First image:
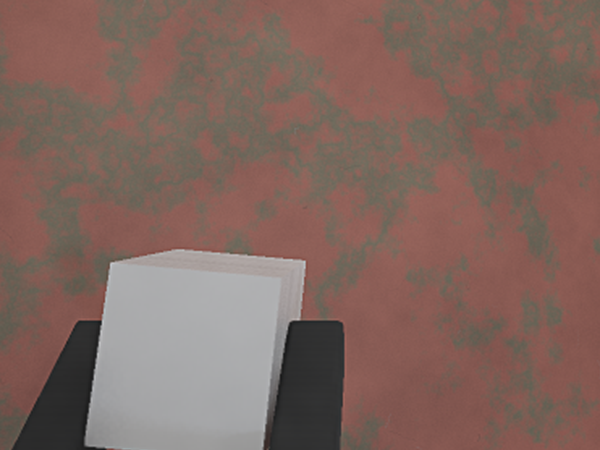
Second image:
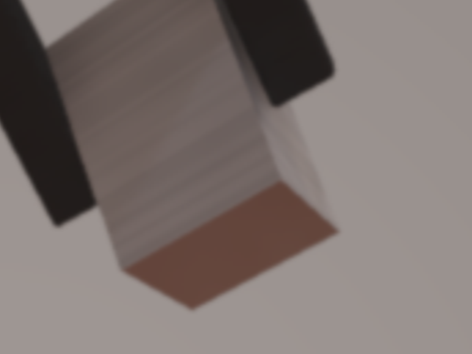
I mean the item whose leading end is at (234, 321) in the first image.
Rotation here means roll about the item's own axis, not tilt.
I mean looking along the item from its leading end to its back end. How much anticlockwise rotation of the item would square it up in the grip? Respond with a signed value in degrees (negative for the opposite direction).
-5
